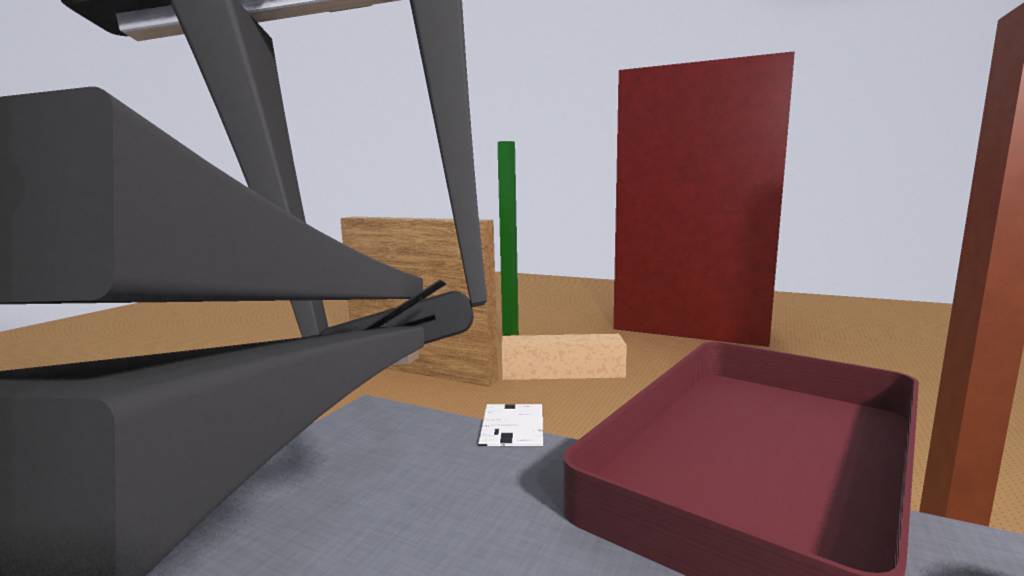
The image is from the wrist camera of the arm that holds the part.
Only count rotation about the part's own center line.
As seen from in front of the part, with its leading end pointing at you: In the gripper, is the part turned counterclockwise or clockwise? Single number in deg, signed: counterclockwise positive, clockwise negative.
-32.0
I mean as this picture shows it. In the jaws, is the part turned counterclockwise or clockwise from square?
Counterclockwise
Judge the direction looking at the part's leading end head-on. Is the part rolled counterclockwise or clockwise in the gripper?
Clockwise
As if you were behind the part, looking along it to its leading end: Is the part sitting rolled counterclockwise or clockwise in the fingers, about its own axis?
Counterclockwise
